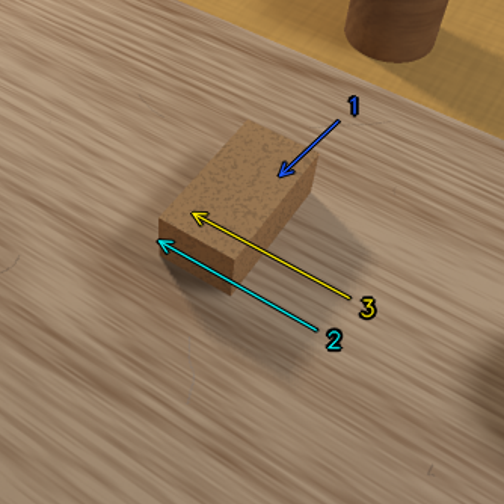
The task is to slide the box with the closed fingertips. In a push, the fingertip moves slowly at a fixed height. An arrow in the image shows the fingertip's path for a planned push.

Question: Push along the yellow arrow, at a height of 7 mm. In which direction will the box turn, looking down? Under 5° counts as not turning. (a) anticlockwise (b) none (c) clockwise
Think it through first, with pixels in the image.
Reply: The push goes from [349, 298] to [193, 213].
In the image, it goes mostly left.
The center of mass is at [239, 204]. Projected to the push's height, it's at [238, 213].
The push's line passes below the center of mass.
Pushing left, below the center of mass, turns it clockwise.
Answer: c
